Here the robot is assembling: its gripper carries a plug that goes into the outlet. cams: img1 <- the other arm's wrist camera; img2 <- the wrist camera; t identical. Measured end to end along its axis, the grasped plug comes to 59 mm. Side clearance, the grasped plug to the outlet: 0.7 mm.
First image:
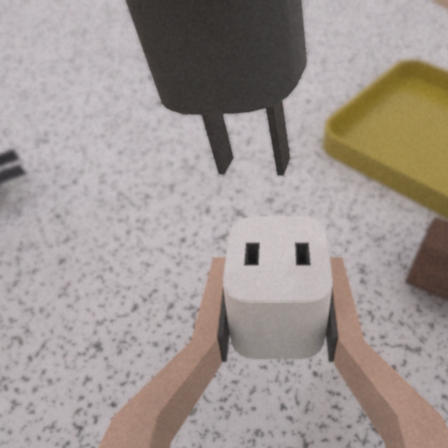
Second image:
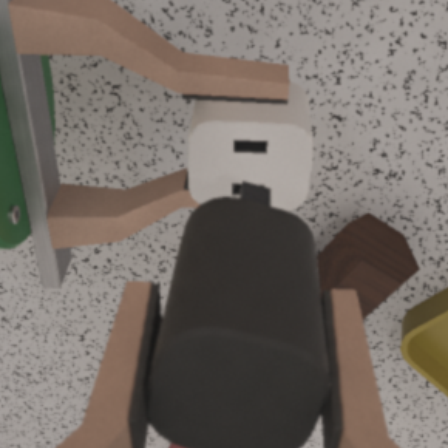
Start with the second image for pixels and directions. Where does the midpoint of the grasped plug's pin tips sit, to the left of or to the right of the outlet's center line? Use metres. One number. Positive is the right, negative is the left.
0.0001

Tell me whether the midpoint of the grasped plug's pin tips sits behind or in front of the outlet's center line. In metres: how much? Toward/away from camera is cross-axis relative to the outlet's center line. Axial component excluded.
in front, 0.0047 m

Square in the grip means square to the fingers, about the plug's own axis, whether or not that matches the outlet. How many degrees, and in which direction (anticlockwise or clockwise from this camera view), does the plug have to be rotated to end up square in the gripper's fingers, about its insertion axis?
14°, anticlockwise

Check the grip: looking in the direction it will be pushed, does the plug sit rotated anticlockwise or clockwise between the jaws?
It sits rotated clockwise between the jaws.

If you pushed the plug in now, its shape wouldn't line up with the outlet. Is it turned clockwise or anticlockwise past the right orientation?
It's turned clockwise past it.

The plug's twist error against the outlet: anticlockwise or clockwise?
The twist error is clockwise.

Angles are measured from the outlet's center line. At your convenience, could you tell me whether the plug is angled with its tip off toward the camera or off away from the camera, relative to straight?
Away

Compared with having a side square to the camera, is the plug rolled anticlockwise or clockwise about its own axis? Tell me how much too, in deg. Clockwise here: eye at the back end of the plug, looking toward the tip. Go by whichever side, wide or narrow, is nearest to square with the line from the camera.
clockwise, 13 deg

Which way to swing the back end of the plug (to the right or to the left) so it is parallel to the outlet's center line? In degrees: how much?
right, 1 deg
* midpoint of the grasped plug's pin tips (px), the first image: (254, 167)
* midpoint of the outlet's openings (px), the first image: (277, 253)
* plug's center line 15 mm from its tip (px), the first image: (240, 98)
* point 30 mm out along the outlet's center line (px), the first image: (277, 146)
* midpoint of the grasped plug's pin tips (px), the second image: (247, 211)
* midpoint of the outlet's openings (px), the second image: (249, 168)
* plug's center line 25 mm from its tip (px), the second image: (243, 274)
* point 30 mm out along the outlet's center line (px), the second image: (246, 243)
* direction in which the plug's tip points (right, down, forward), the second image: [0.03, -0.51, 0.86]
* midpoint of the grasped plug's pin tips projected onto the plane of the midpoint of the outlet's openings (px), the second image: (250, 152)
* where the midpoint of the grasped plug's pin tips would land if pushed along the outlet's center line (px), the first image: (258, 253)
